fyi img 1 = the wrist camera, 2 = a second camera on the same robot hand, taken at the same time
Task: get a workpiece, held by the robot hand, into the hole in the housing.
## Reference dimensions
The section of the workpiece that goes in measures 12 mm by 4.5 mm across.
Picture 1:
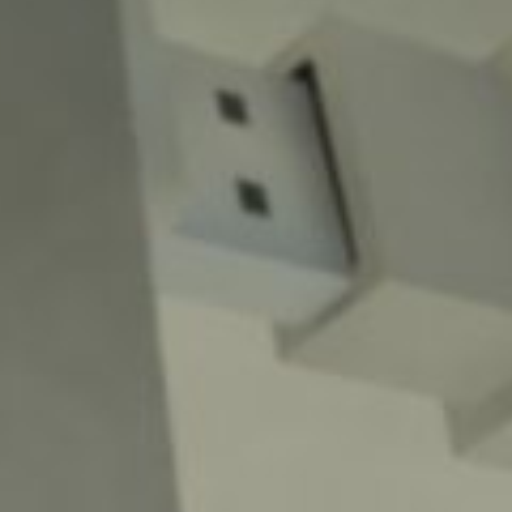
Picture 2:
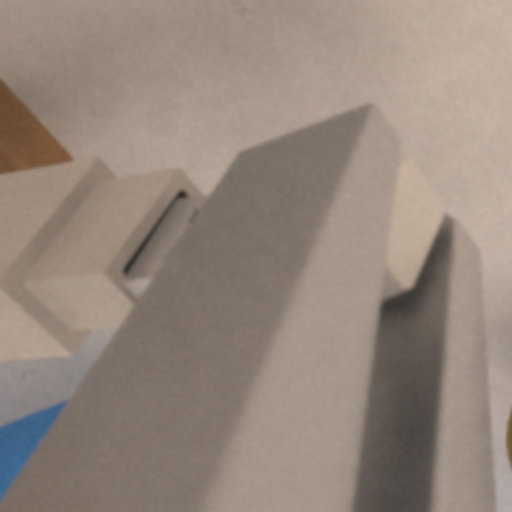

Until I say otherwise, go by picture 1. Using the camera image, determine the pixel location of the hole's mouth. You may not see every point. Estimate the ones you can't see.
(302, 183)
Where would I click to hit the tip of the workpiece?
(304, 204)
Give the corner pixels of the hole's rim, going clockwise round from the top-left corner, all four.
(249, 105), (312, 52), (359, 266), (292, 318)
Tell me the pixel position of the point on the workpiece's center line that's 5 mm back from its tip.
(225, 181)
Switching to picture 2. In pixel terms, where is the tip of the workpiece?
(162, 252)
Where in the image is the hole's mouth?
(167, 244)
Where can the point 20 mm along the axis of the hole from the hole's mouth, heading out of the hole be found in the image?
(307, 226)
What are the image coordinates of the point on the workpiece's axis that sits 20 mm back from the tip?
(303, 235)
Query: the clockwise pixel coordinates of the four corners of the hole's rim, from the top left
(181, 187), (209, 219), (151, 303), (120, 271)
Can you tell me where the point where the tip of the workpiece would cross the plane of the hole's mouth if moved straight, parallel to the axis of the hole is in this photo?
(161, 252)
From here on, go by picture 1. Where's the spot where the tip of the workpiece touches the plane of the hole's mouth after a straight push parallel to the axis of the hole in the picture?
(307, 204)
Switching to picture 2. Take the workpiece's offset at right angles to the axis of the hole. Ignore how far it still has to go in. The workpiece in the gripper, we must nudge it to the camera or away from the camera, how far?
Away from the camera, 1.0 mm.
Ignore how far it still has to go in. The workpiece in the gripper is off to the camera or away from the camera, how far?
To the camera, 1.0 mm.
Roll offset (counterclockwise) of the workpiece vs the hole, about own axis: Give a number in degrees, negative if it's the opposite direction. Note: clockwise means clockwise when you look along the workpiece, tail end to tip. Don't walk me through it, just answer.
2
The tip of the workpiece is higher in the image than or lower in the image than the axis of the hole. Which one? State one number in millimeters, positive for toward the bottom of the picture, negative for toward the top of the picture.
0.8
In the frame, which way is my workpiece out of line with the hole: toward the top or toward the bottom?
bottom
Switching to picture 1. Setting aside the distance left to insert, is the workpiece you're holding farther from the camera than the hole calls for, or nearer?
Nearer
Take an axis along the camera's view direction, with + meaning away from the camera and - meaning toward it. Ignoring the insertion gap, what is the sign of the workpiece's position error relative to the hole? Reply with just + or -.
-
